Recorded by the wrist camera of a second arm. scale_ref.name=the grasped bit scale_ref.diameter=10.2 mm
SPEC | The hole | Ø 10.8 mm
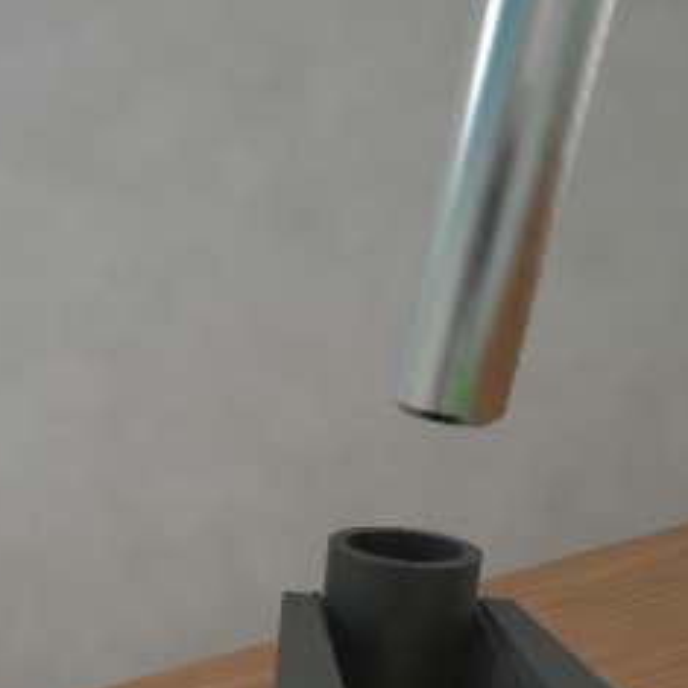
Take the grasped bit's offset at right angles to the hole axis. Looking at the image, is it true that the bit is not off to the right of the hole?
No
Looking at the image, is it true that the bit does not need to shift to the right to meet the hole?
Yes
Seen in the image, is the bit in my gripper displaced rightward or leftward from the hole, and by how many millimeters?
Rightward, 2.0 mm
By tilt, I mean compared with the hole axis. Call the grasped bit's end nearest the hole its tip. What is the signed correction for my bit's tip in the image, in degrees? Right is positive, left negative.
6°
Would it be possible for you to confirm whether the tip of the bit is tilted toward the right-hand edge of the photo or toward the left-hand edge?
It is tilted toward the left-hand edge.
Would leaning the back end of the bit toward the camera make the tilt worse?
Yes
